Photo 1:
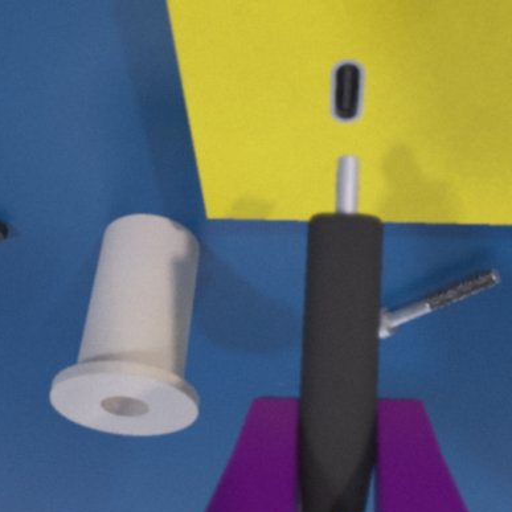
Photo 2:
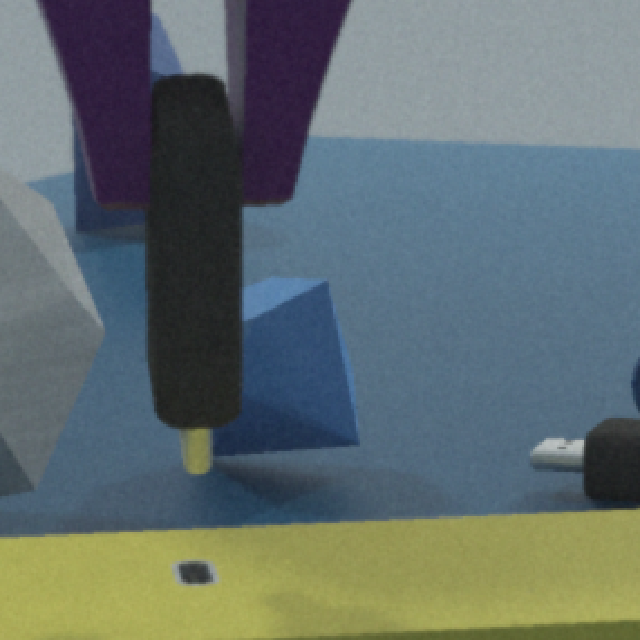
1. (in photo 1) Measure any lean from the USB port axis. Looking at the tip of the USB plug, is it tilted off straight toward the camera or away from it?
Toward
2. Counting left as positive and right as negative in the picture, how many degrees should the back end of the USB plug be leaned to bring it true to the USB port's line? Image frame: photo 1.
-2.3°
